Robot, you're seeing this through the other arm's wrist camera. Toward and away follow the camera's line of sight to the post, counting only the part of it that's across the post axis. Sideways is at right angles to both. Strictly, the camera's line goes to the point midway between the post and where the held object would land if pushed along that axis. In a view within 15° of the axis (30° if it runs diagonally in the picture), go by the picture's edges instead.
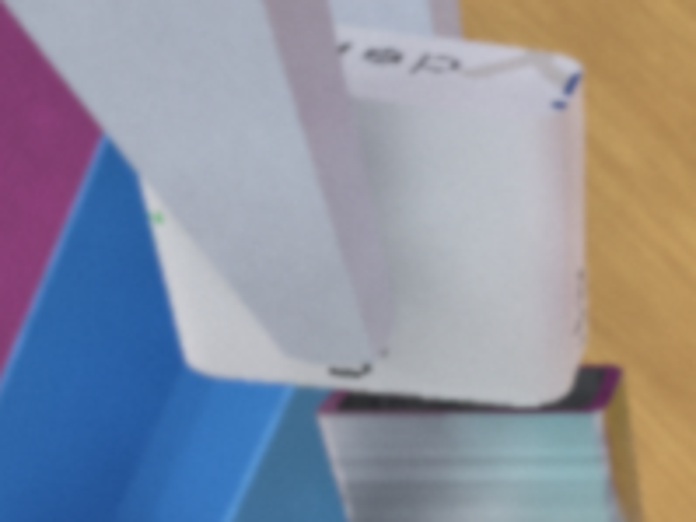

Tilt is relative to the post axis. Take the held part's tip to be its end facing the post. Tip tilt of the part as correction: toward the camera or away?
As correction, the tip should be tilted 9° toward the camera.
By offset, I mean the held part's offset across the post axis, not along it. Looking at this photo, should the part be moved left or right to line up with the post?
It should be moved right.
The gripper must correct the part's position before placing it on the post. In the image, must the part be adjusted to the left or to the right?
To the right
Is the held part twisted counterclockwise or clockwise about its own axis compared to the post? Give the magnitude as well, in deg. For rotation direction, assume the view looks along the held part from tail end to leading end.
counterclockwise, 3°
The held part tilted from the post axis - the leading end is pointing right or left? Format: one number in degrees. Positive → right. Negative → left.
-6
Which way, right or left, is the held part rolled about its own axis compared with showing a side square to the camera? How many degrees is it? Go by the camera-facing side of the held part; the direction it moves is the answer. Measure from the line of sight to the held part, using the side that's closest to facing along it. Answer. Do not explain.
left, 19°
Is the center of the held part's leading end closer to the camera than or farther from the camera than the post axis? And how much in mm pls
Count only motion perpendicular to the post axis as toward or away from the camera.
closer, 2 mm
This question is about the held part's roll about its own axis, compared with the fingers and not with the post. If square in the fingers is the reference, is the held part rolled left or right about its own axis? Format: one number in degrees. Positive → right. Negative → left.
+3
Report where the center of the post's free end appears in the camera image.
[474, 389]
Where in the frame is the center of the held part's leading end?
[397, 348]
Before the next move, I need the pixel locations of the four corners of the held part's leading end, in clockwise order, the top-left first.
[242, 288], [591, 326], [564, 413], [170, 375]
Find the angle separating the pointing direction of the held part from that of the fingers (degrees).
12°
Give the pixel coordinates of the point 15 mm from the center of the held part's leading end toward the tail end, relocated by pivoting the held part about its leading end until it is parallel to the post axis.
[334, 96]
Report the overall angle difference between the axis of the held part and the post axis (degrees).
11°
